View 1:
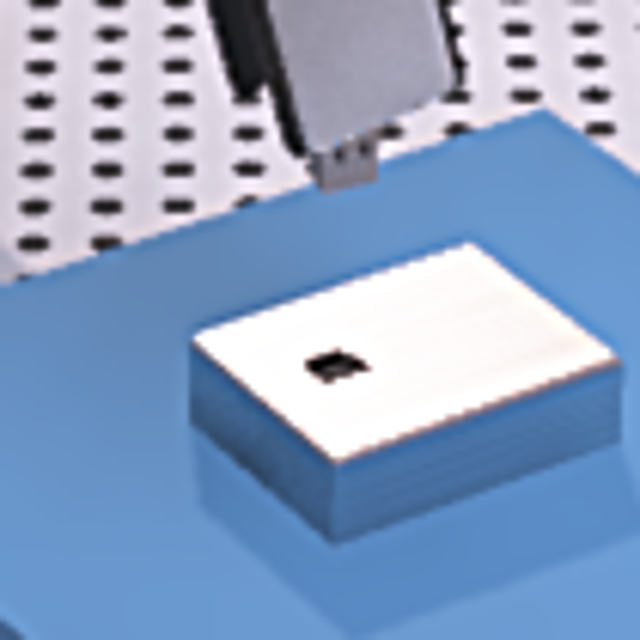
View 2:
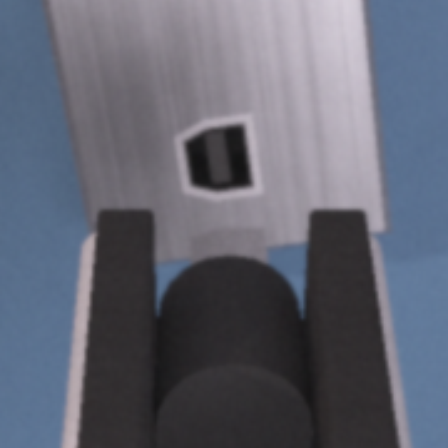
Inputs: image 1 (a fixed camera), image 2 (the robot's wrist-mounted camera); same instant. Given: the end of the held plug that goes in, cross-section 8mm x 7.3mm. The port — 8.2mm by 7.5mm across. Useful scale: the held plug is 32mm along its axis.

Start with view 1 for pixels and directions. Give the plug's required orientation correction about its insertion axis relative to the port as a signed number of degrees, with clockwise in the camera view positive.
-9°
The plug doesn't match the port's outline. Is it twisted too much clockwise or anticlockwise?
clockwise
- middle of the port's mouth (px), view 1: (334,365)
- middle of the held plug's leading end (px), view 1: (340,176)
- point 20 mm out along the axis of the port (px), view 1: (335,240)
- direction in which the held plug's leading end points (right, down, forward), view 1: [0.03, 0.84, 0.54]
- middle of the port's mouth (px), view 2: (218,159)
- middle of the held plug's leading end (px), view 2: (227,263)
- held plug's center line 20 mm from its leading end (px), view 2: (231,359)
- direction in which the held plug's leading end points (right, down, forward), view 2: [0.00, -0.46, 0.89]
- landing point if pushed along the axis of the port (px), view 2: (222,157)
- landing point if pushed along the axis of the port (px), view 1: (338,366)
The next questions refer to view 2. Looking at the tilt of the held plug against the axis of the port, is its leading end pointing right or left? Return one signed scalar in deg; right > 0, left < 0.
0
